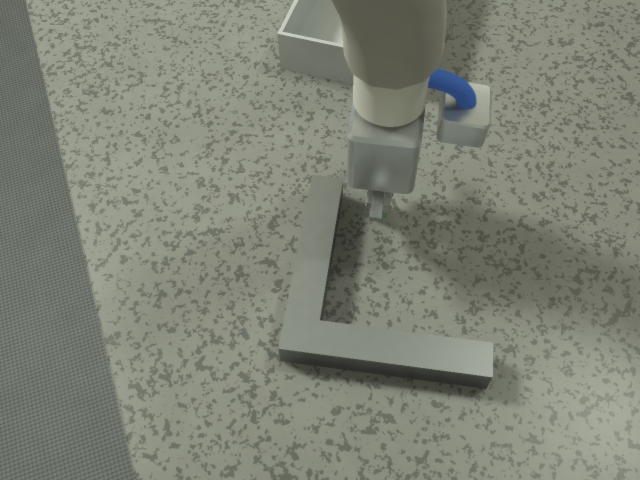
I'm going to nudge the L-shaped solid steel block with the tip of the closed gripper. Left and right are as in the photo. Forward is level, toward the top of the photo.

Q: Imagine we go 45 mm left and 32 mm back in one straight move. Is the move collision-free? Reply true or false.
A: false
